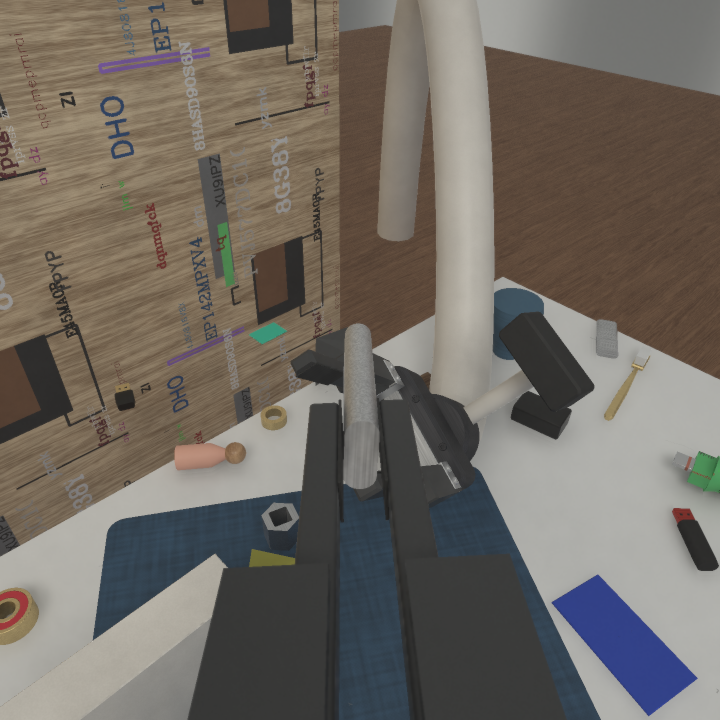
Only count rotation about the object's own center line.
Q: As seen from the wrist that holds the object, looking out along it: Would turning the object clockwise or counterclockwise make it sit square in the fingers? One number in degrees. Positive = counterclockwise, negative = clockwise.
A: 5
